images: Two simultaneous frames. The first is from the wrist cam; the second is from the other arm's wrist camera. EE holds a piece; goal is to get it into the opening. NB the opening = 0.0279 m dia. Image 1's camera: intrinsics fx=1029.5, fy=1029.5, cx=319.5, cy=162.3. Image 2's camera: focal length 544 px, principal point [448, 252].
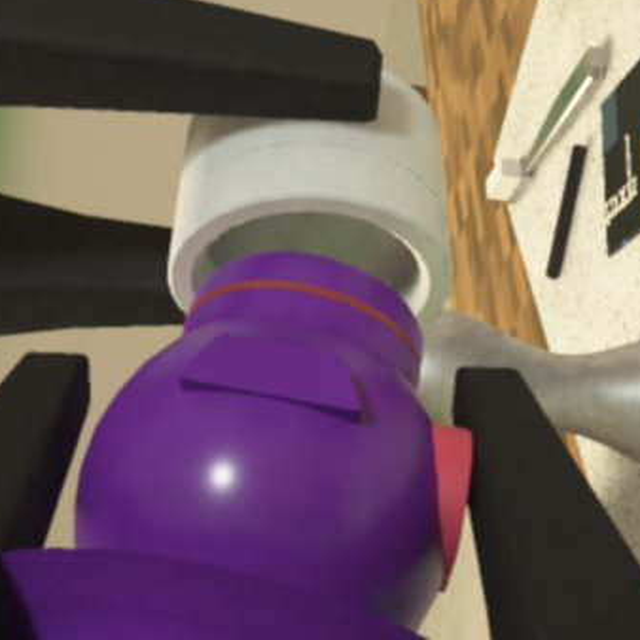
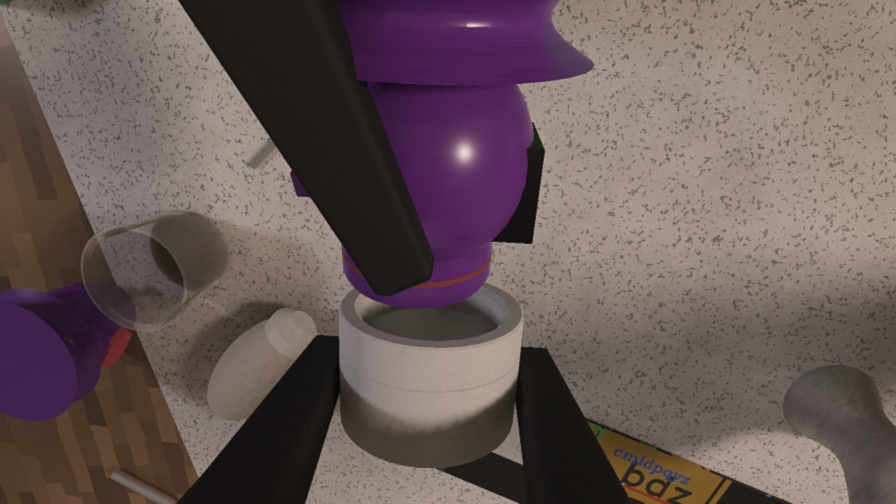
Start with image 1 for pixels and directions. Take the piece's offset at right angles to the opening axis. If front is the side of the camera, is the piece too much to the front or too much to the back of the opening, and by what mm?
Too much to the front, 3.2 mm.
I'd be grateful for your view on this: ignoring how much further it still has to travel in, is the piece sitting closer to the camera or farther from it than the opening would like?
closer
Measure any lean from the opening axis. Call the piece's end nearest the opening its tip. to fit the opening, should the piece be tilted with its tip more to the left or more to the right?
left
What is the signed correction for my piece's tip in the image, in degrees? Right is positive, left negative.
-9.9°
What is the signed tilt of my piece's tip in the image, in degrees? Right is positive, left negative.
9.9°
